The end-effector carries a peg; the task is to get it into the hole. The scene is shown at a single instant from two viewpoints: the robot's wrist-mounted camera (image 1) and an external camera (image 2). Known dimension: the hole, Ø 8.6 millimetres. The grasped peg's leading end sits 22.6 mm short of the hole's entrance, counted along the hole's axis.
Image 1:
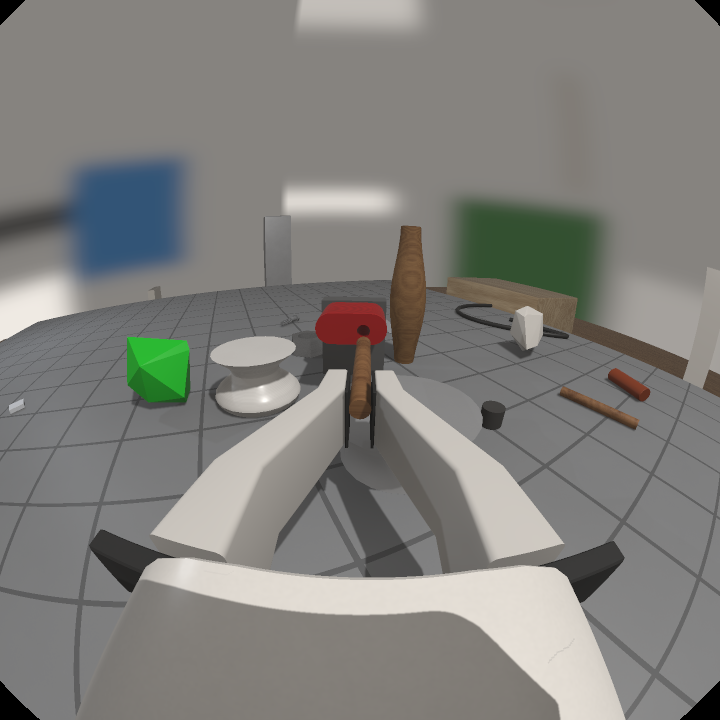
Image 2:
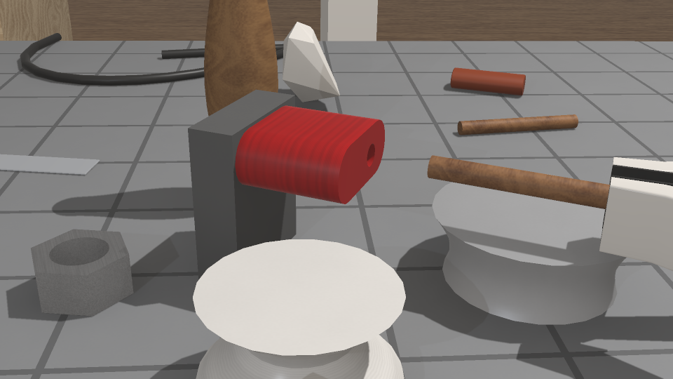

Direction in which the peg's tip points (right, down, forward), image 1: [0.03, -0.35, 0.93]
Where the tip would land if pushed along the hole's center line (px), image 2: (371, 156)
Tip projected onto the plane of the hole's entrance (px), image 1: (364, 332)
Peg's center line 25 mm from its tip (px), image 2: (500, 178)
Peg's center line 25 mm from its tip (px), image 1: (362, 359)
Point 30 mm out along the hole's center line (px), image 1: (362, 346)
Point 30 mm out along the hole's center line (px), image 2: (450, 168)
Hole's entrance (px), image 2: (371, 155)
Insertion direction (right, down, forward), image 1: [0.03, -0.35, 0.94]
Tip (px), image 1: (363, 343)
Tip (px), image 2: (430, 166)
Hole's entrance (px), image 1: (363, 331)
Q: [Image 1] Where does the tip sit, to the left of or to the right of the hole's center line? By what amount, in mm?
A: 0.6 mm right
